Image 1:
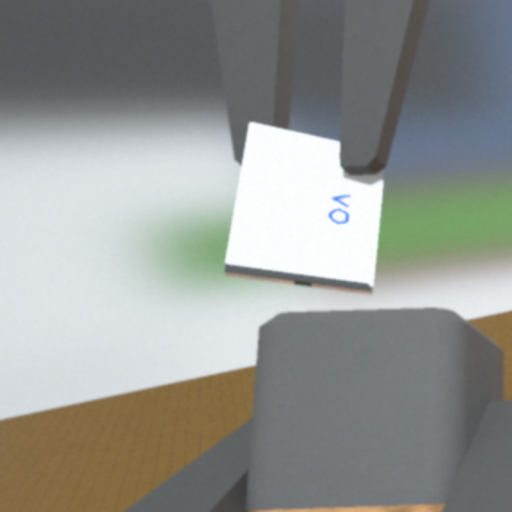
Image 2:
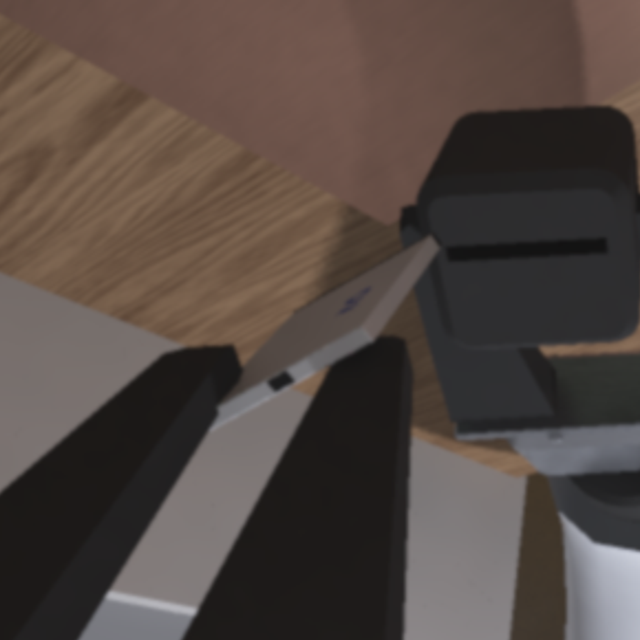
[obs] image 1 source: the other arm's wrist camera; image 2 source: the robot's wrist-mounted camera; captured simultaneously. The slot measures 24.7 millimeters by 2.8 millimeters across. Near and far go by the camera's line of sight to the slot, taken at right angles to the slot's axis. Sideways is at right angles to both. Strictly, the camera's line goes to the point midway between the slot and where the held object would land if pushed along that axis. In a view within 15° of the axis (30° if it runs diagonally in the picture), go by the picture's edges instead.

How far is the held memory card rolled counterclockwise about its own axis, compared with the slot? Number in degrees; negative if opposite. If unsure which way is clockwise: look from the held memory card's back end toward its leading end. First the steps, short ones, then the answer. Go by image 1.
Across its leading end, its midline runs from (225, 273) to (371, 293)
Matched to the slot, that would run from (237, 286) to (365, 281)
So it's rolled about 27° counterclockwise
Final answer: 27
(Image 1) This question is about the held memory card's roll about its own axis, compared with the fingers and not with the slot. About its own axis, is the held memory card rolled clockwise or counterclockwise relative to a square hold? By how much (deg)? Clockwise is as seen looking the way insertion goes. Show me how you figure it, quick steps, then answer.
Across its leading end, its midline runs from (225, 273) to (371, 293)
Square in the fingers, that would run from (237, 286) to (365, 281)
So it's rolled about 27° counterclockwise
Final answer: 27 degrees counterclockwise
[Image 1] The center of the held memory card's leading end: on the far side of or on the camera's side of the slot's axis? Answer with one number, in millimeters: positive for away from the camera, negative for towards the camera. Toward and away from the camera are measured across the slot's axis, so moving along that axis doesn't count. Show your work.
Image 1: leading end at (301, 284), slot at (403, 333)
Image 2: leading end at (368, 277), slot at (527, 249)
Let g be the gap along the axis, d the offset away from image 1's camera, and s the offset to the right in image 1
s ≈ -17.2 mm
In image 1 it looks 8.4 mm out along the axis: 0.98 g - 0.22 d - 0.02 s = 8.4
In image 2 it looks -20.3 mm across the axis (right is positive): -0.74 d + 0.68 s = -20.3
Solving: g = 10.8 mm, d = 11.6 mm
Final answer: 11.6
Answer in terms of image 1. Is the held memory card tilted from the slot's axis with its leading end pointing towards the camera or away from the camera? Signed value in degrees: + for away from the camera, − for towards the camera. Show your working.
Leading end at (301, 284)
30 mm back along its center line: (319, 149)
If it were straight, that would be at (310, 136)
The difference has a component of 9.4 px away from the camera
At about 2.39 px/mm, that's 9.4 / 2.39 = 3.9 mm
Its back end leans asin(3.9 / 30) = 7° that way, so its leading end points towards the camera
Final answer: -7
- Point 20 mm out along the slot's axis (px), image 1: (407, 229)
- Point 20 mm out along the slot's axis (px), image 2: (509, 318)
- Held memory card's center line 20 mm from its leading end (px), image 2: (318, 336)
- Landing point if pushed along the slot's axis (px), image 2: (387, 241)
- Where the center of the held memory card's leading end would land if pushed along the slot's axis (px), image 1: (298, 340)
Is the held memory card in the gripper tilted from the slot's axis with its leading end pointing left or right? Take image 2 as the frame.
Right
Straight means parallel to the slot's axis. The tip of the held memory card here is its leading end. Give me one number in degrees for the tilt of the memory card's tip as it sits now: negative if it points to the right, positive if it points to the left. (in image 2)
-5°
